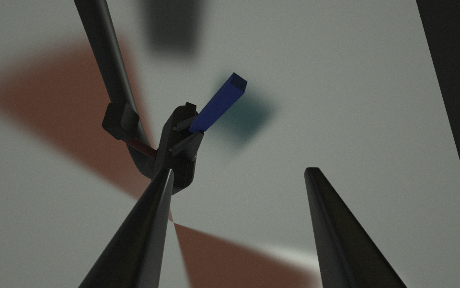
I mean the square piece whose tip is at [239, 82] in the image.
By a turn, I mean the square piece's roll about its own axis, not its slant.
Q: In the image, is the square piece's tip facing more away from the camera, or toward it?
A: Toward

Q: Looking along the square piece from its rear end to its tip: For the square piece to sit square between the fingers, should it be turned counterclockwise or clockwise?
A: Clockwise
